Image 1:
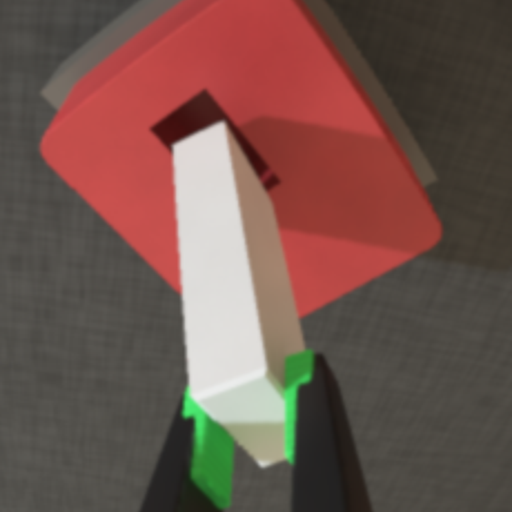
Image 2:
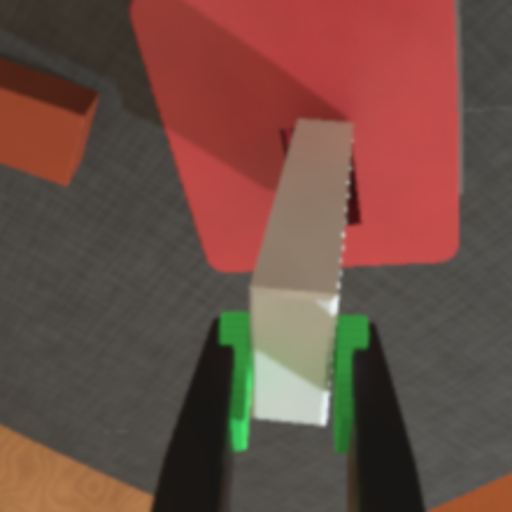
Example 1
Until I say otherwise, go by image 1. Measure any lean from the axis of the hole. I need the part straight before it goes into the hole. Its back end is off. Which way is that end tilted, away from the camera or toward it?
Away from the camera.

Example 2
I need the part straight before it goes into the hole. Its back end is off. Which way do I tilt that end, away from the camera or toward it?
Toward the camera.

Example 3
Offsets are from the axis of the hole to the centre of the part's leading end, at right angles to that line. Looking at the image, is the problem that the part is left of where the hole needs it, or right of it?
It's right of it.

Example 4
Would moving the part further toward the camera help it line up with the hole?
Yes

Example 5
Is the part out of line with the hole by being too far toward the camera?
No

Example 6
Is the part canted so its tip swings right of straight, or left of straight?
Left

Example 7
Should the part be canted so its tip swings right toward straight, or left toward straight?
Right

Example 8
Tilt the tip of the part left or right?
Right

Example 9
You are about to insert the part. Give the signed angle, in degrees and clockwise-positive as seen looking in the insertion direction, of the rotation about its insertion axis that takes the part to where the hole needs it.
-10°
